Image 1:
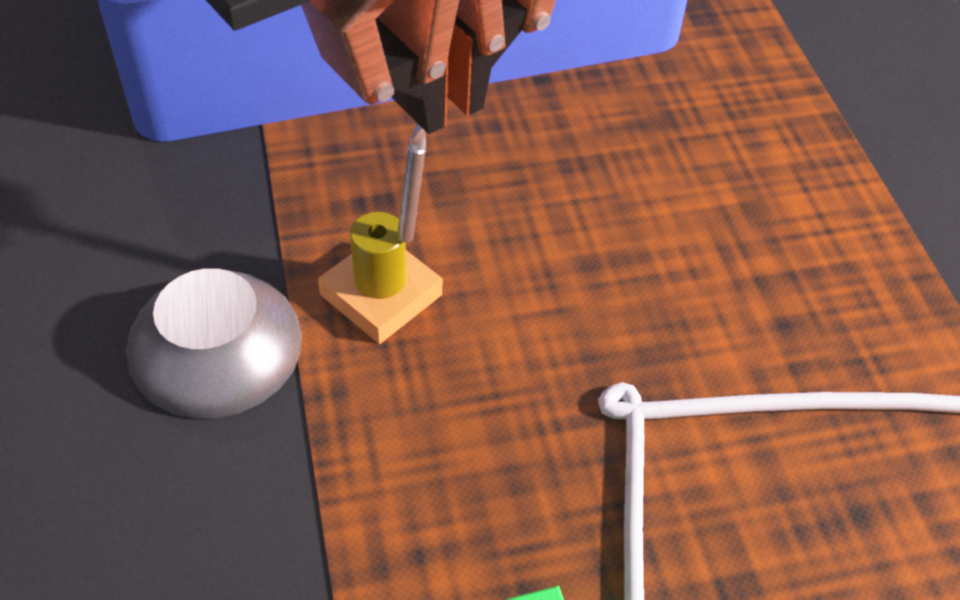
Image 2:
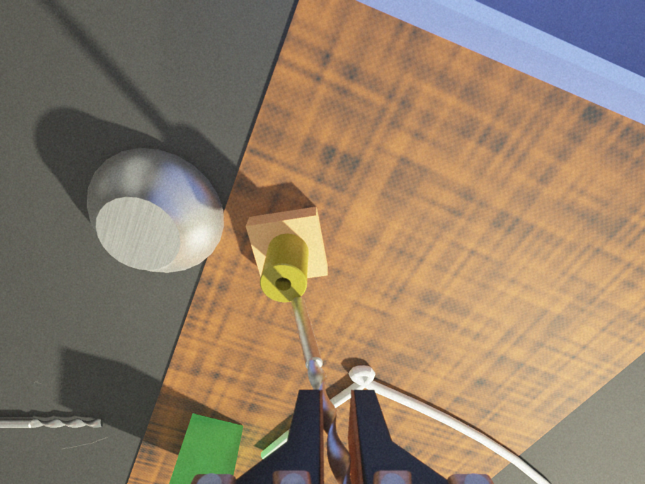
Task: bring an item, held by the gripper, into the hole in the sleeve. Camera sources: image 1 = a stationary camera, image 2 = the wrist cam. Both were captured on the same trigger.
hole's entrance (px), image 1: [377, 231]
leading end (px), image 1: [405, 238]
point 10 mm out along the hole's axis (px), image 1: [376, 208]
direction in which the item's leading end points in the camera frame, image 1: [-0.15, 0.74, 0.65]
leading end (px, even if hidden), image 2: [297, 302]
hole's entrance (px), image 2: [283, 284]
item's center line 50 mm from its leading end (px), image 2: [327, 415]
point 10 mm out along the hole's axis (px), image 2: [280, 301]
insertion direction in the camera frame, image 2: [0.01, -0.50, 0.87]
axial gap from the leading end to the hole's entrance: 1 mm
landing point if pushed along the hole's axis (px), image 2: [297, 301]
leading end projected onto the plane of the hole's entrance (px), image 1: [405, 239]
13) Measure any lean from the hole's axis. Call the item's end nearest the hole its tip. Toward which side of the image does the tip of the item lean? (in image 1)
Left
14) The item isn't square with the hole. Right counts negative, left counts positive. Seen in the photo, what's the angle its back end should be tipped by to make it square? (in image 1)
7.3°
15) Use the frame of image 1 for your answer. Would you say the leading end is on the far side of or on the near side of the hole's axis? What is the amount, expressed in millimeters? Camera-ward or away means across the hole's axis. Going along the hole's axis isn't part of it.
near side, 4 mm
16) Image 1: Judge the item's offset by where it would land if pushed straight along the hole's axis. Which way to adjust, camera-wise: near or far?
Far.
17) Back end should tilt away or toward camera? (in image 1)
toward
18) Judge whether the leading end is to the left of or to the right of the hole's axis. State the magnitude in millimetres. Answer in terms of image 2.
right, 6 mm
